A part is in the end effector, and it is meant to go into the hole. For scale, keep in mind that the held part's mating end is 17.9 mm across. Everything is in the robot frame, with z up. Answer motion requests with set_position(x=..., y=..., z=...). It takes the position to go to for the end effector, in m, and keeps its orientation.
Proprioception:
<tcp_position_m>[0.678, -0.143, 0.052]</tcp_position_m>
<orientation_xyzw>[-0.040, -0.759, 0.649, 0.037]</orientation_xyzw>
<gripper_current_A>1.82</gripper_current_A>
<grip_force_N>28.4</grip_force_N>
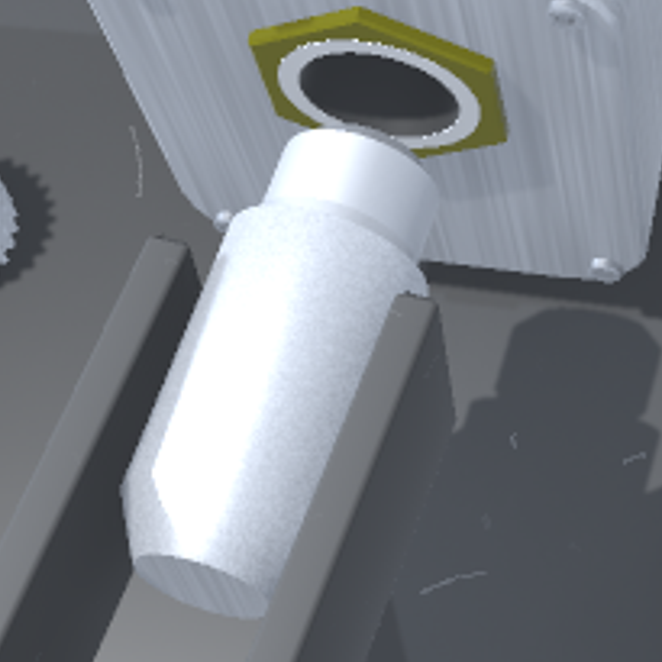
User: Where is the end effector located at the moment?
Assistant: [0.678, -0.143, 0.052]

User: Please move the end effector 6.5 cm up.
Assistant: set_position(x=0.678, y=-0.143, z=0.117)
